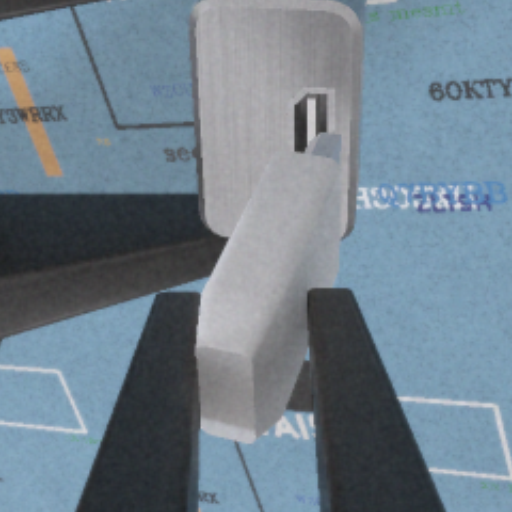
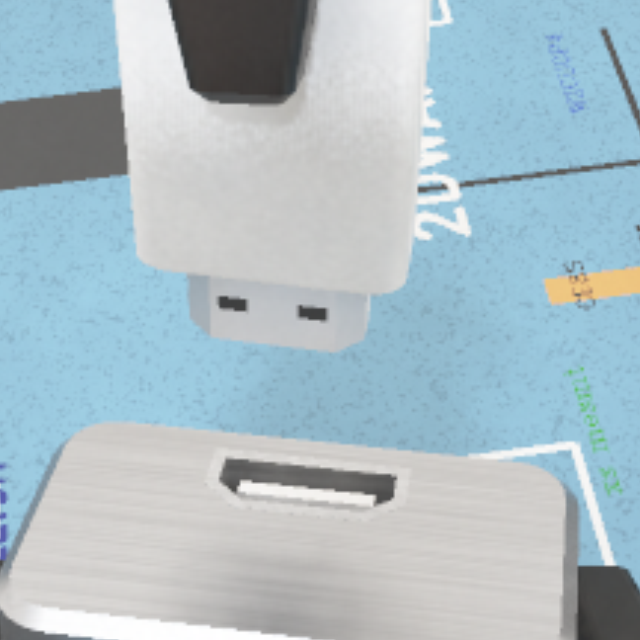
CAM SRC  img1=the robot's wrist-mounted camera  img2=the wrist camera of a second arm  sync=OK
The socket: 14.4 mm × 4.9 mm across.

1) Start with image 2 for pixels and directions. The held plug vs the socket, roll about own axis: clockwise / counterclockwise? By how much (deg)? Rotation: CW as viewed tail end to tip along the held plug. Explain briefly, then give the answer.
Across its tip, its midline runs from (191, 316) to (365, 337)
Matched to the socket, that would run from (191, 316) to (365, 337)
So it's rolled about 0°
=> 0 degrees

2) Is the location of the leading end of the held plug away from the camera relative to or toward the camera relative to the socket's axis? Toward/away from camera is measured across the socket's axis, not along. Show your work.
Image 2: tip at (277, 326), socket at (306, 486)
Image 1: tip at (325, 172), socket at (310, 133)
Let g be the gap along the axis, d the offset away from image 2's camera, and s the offset to the right in image 2
s ≈ -2.2 mm
In image 2 it looks 12.5 mm out along the axis: 0.76 g + 0.65 d + 0.01 s = 12.5
In image 1 it looks 2.8 mm across the axis (right is positive): 0.96 d + 0.28 s = 2.8
Solving: g = 13.4 mm, d = 3.6 mm
=> Away

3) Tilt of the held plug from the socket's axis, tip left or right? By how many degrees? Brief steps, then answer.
Tip at (277, 326)
20 mm back along its center line: (276, 128)
If it were straight, that would be at (275, 100)
The difference has a component of 0.9 px right
At about 14.0 px/mm, that's 0.9 / 14.0 = 0.1 mm
Its tail end leans asin(0.1 / 20) = 0° that way
=> 0 degrees

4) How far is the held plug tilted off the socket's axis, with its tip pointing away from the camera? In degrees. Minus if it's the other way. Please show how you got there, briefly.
Tip at (277, 326)
20 mm back along its center line: (276, 128)
If it were straight, that would be at (275, 100)
The difference has a component of 24.4 px toward the camera
At about 6.48 px/mm, that's 24.4 / 6.48 = 3.8 mm
Its tail end leans asin(3.8 / 20) = 11° that way, so its tip points away from the camera
=> 11

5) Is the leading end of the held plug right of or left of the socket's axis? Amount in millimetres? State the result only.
Left, 2.2 mm

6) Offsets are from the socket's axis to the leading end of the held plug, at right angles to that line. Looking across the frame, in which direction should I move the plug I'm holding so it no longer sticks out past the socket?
To the right.
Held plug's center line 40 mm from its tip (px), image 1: (232, 382)
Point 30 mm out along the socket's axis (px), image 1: (290, 263)
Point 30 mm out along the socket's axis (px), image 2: (307, 165)
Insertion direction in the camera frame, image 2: [0.00, 0.84, 0.55]
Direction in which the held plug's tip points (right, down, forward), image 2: [-0.01, 0.72, 0.69]
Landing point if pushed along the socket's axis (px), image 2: (279, 458)
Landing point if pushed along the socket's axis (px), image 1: (331, 119)

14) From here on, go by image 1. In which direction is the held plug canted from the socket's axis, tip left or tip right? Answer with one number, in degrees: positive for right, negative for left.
10

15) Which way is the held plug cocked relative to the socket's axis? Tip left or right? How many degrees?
Right, 10 degrees
